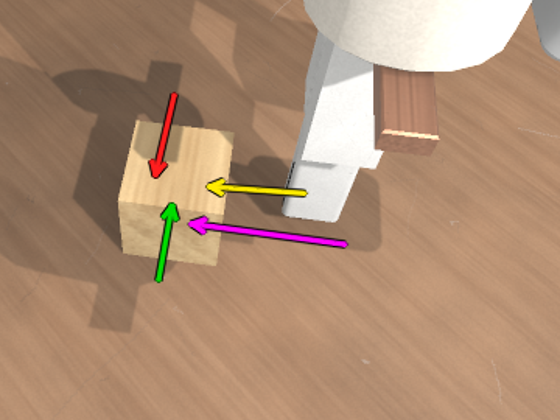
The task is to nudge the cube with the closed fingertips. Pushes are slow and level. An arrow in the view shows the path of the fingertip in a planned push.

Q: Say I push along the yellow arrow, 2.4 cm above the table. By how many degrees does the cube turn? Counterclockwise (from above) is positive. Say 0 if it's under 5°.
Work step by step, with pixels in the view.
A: The push goes from (304, 193) to (209, 186).
In the view, it goes mostly left.
The center of mass is at (177, 194). Projected to the push's height, it's at (177, 185).
The push's line passes through the center of mass.
Pushing left, through the center of mass, slides it with almost no turn.
Answer: 0
